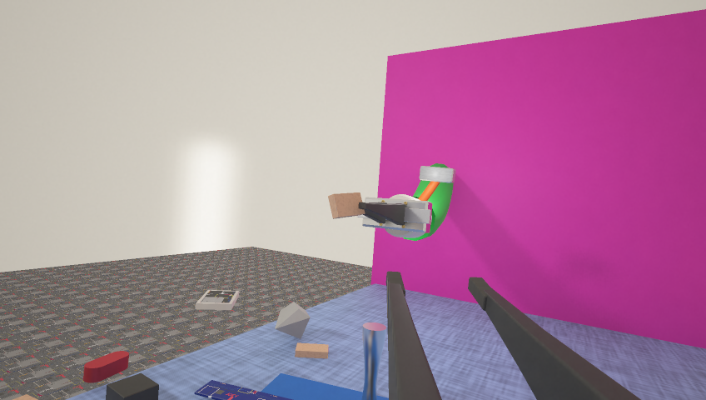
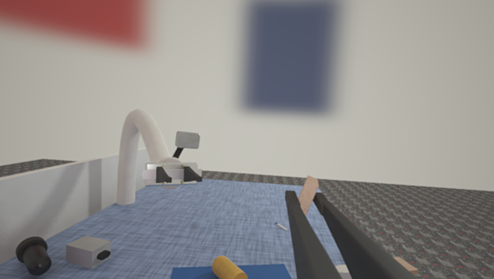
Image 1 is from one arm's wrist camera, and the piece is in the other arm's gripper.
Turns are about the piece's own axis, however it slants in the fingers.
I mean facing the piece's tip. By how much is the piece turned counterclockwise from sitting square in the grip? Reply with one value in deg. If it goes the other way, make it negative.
+19
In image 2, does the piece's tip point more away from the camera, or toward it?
Away
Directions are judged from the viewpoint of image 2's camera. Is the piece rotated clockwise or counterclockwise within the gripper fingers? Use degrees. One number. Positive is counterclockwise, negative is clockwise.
-19
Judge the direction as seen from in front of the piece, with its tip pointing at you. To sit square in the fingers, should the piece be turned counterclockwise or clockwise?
Clockwise
